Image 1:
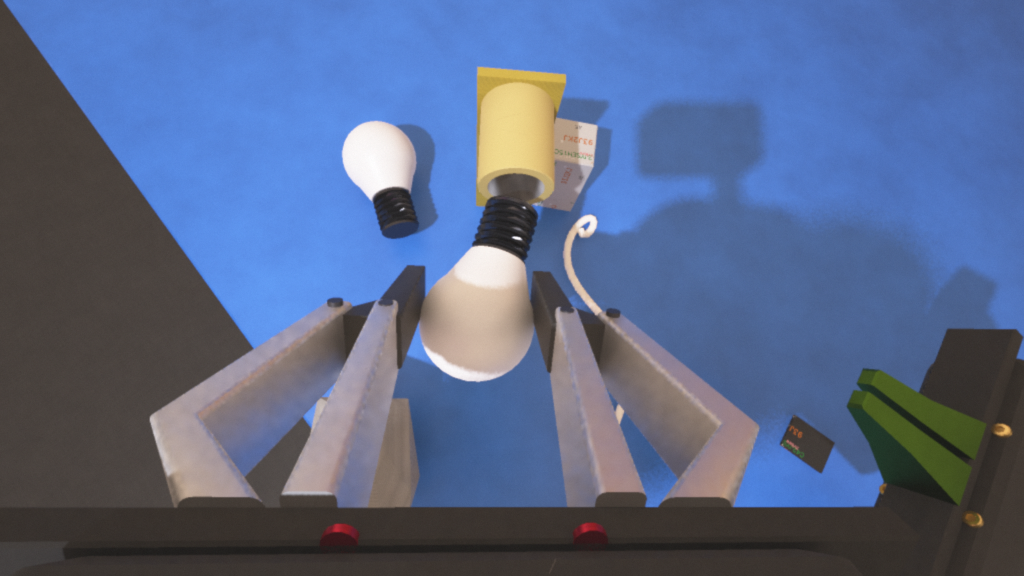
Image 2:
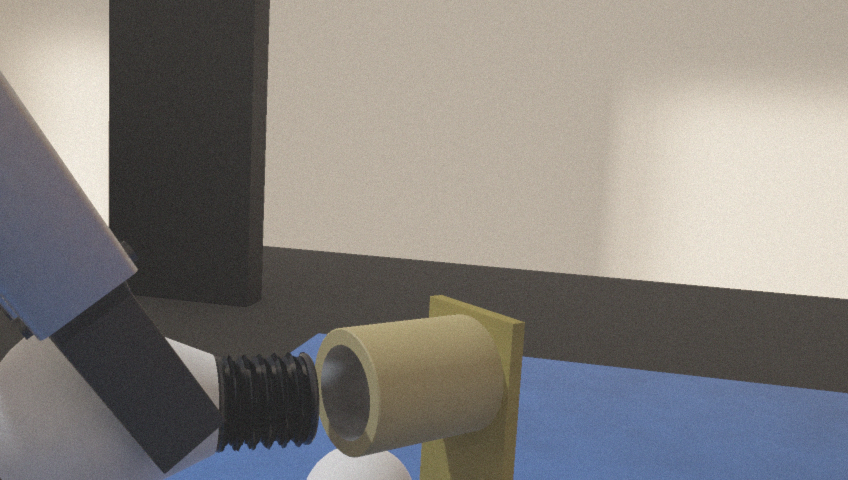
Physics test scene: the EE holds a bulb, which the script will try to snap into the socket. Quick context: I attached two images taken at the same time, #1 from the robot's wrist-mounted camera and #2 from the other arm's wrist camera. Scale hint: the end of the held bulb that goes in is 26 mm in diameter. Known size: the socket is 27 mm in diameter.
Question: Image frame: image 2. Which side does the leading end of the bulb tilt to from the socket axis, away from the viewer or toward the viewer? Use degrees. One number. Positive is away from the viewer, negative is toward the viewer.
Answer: -13

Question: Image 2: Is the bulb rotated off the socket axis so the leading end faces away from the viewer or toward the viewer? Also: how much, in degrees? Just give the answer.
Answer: 13° toward

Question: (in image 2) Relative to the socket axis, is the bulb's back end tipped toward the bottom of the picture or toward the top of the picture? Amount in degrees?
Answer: 6° up

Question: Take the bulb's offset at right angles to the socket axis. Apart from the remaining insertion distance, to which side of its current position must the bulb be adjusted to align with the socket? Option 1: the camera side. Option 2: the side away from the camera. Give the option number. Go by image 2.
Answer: 1

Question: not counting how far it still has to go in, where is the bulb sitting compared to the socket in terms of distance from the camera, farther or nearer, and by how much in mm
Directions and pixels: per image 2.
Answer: farther, 1.4 mm
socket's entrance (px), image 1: (515, 188)
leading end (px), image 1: (512, 209)
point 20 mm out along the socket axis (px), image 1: (515, 227)
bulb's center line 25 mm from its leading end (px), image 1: (497, 257)
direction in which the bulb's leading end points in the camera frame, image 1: [0.27, -0.92, 0.28]
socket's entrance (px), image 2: (344, 392)
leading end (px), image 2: (308, 398)
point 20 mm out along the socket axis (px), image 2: (279, 403)
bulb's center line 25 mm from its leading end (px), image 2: (216, 403)
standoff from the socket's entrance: 10.6 mm
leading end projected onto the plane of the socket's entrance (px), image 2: (341, 392)
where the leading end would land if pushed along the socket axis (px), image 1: (513, 188)

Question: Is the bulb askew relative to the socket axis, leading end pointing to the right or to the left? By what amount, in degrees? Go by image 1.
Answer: 15° right
